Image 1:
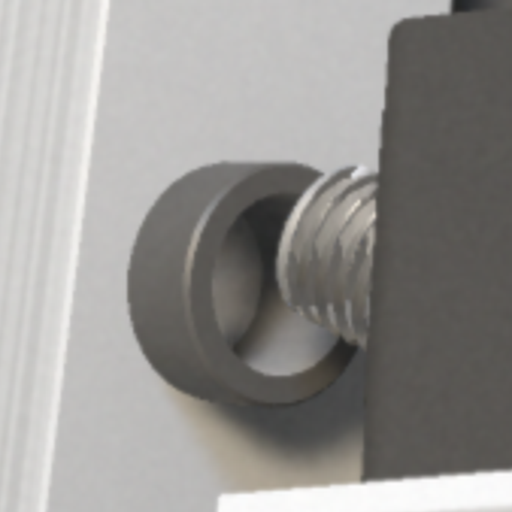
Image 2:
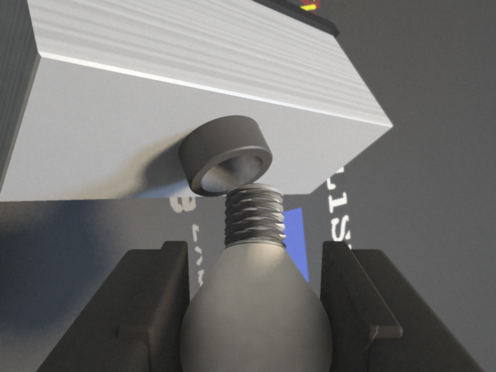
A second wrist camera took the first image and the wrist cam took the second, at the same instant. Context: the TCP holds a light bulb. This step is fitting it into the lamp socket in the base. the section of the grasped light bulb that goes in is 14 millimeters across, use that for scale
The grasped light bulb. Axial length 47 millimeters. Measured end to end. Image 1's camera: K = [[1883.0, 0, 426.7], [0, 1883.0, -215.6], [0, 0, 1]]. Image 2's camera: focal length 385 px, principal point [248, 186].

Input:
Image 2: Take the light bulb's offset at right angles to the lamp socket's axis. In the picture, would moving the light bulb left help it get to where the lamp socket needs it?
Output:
Yes
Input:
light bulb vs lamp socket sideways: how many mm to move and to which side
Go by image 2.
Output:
3 mm, left
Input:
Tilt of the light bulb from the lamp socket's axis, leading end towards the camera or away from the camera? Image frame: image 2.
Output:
away
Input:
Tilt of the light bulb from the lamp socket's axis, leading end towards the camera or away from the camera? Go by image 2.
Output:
away
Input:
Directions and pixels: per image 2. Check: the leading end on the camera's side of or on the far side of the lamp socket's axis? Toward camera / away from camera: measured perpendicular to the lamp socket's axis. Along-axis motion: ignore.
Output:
far side
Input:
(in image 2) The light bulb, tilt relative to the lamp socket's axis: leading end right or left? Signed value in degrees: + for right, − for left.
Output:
21
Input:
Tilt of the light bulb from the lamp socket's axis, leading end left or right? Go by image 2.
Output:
right
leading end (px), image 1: [330, 239]
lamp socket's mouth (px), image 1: [285, 283]
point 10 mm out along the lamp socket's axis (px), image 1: [357, 286]
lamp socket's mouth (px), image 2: [232, 174]
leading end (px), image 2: [254, 195]
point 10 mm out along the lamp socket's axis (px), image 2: [248, 211]
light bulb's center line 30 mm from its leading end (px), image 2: [255, 330]
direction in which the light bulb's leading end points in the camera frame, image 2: [0.00, -0.89, 0.45]
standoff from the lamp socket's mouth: 6 mm
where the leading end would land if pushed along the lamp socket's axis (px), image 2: [245, 174]
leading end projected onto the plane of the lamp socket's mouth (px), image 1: [287, 238]
